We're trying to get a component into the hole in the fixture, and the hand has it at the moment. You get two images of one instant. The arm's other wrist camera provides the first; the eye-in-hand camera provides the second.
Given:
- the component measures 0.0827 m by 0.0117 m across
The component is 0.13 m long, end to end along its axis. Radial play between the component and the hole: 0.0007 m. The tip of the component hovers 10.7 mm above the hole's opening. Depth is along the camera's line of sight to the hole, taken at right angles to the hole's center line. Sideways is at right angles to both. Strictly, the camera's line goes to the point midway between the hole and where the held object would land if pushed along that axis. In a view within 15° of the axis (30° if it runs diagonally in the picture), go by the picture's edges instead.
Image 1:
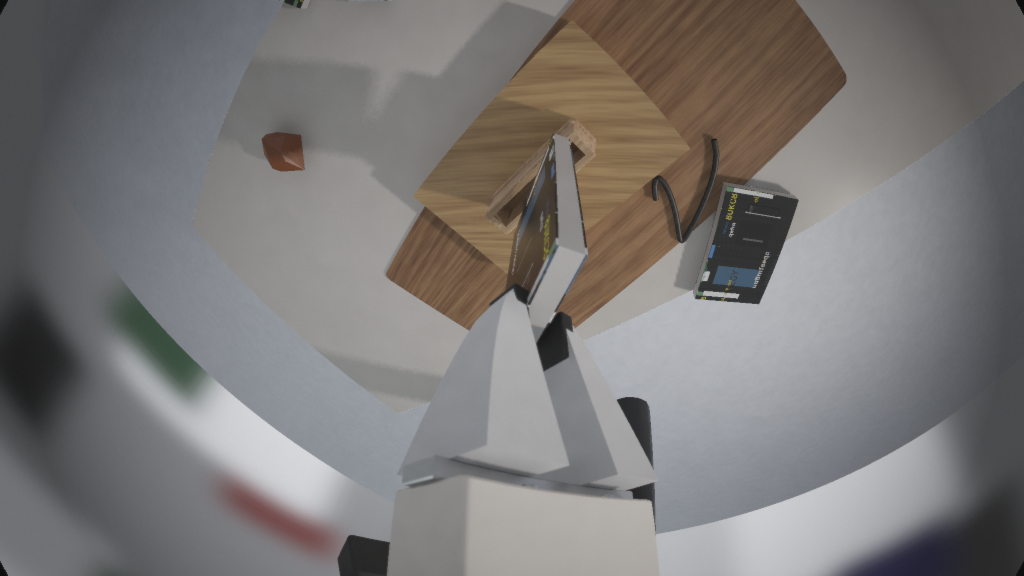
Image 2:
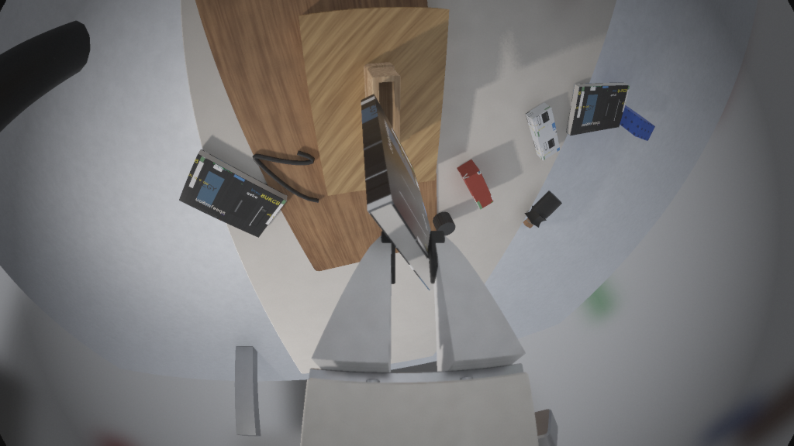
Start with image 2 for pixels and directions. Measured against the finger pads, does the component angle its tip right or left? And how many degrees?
7 degrees left
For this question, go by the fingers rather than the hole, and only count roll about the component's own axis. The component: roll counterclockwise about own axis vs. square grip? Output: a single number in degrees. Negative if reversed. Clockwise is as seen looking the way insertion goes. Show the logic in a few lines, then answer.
Across its tip, its midline runs from (383, 138) to (395, 132)
Square in the fingers, that would run from (382, 136) to (395, 135)
So it's rolled about 24° counterclockwise
=> +24
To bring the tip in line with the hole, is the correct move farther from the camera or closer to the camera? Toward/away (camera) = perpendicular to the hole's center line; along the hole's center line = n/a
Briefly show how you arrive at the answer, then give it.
Image 2: tip at (389, 135), hole at (387, 126)
Image 1: tip at (540, 189), hole at (537, 186)
Let g be the gap along the axis, d the offset away from image 2's camera, and s the offset to the right in image 2
s ≈ -2.0 mm
In image 2 it looks 8.2 mm out along the axis: 0.47 g + 0.88 d + 0.01 s = 8.2
In image 1 it looks 1.1 mm out along the axis: 0.38 g - 0.91 d - 0.13 s = 1.1
Solving: g = 10.8 mm, d = 3.6 mm
=> closer
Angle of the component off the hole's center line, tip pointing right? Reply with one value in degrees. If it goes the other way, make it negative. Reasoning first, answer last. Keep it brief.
Tip at (389, 135)
50 mm back along its center line: (396, 168)
If it were straight, that would be at (402, 166)
The difference has a component of 6.5 px left
At about 1.37 px/mm, that's 6.5 / 1.37 = 4.7 mm
Its tail end leans asin(4.7 / 50) = 5° that way, so its tip points right
=> +5
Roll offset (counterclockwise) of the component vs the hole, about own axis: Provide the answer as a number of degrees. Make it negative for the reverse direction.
+24
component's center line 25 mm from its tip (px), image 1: (539, 205)
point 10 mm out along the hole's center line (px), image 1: (535, 191)
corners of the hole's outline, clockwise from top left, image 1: (493, 216), (572, 141), (585, 154), (505, 227)
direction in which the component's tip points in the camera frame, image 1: [0.09, -0.66, 0.75]
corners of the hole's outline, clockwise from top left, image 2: (378, 82), (394, 81), (394, 163), (381, 165)
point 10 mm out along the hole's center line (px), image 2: (389, 131)
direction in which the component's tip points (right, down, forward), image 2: [-0.12, -0.72, 0.68]
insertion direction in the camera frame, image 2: [-0.22, -0.70, 0.68]
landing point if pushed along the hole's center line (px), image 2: (386, 130)
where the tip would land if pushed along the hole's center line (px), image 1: (541, 183)
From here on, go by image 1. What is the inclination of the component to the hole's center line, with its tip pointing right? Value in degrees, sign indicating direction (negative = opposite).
-5
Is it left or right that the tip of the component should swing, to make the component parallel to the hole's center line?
right
